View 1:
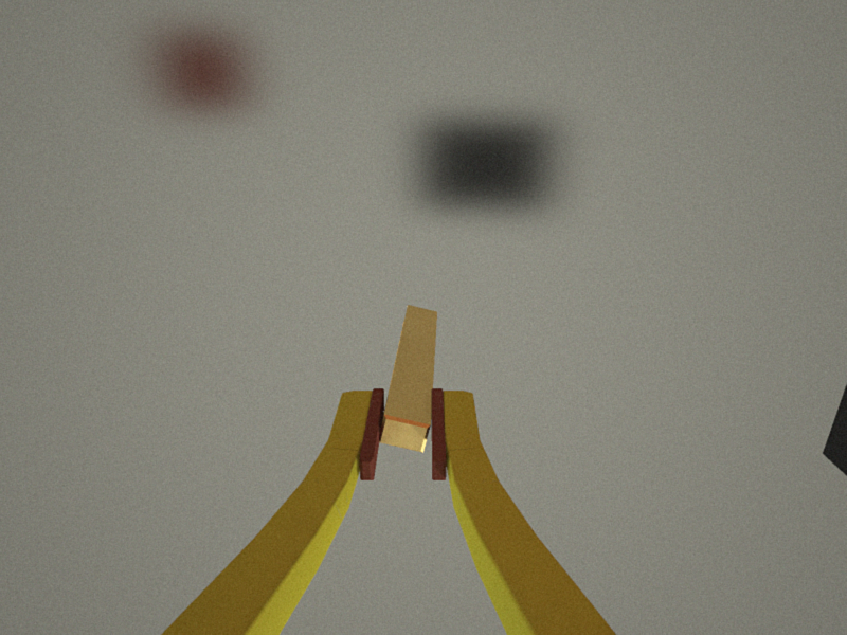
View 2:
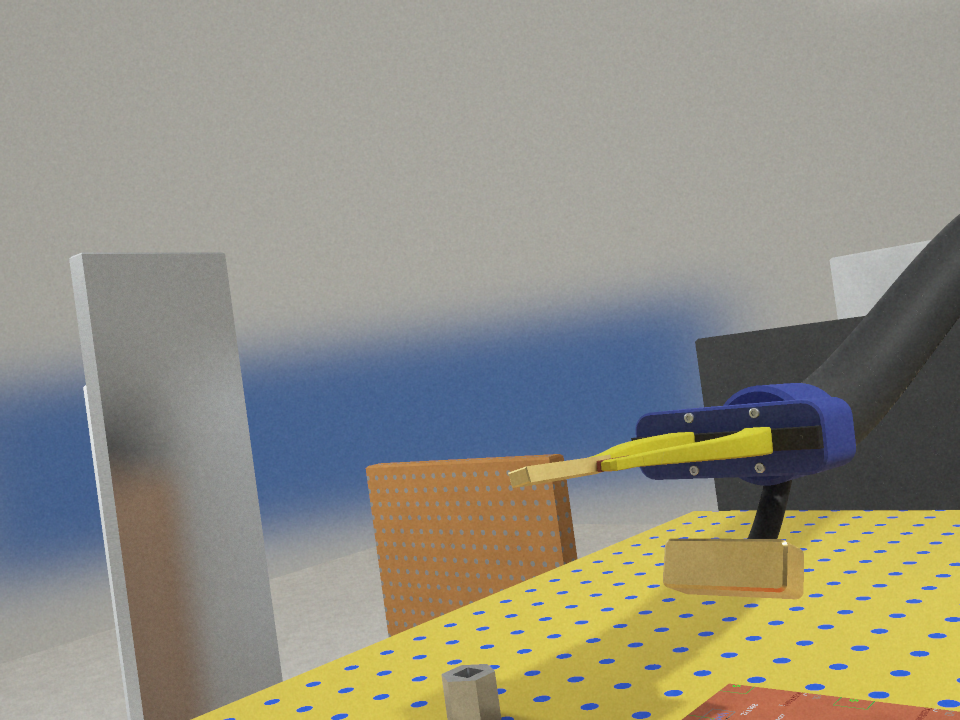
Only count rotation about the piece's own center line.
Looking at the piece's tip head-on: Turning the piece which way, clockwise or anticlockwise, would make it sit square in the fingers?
Clockwise

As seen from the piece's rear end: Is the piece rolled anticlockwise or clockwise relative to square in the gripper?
Clockwise

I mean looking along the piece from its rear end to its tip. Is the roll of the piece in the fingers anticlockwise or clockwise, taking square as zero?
Clockwise

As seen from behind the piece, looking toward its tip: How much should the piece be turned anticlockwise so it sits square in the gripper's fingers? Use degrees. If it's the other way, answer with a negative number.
14
